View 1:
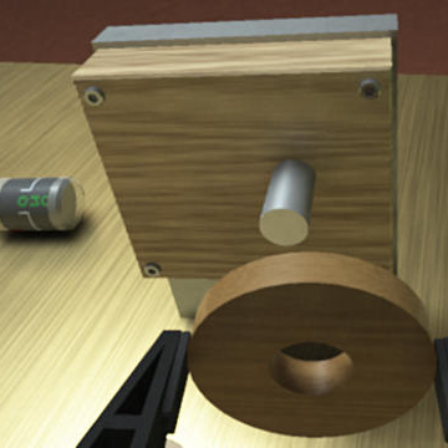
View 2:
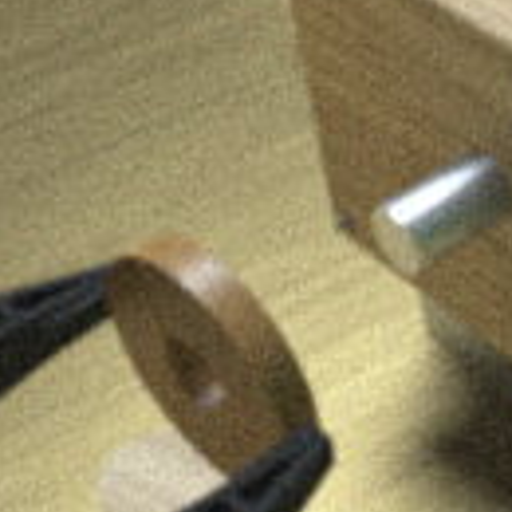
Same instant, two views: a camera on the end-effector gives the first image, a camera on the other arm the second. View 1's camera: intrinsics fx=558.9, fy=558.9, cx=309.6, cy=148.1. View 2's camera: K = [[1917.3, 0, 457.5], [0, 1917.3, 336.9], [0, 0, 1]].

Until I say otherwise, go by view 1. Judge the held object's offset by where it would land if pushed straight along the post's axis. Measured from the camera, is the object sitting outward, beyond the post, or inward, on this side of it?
Inward
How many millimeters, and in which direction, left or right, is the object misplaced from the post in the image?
9.7 mm, right
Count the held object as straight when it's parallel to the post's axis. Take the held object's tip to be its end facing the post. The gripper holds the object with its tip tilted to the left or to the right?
The tip is tilted to the left.
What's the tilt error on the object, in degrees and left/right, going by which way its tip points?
4° left
